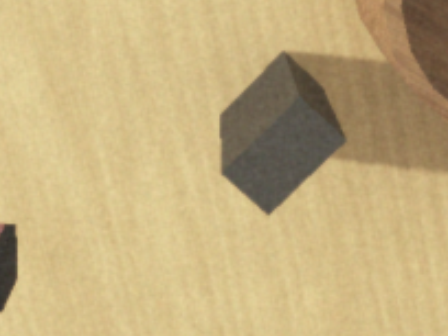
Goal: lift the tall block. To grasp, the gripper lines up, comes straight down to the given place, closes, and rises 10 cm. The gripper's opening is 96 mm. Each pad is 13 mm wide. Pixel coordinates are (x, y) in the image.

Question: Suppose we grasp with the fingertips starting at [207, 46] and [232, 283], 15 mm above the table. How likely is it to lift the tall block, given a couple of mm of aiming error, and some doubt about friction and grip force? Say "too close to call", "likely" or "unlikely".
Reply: unlikely
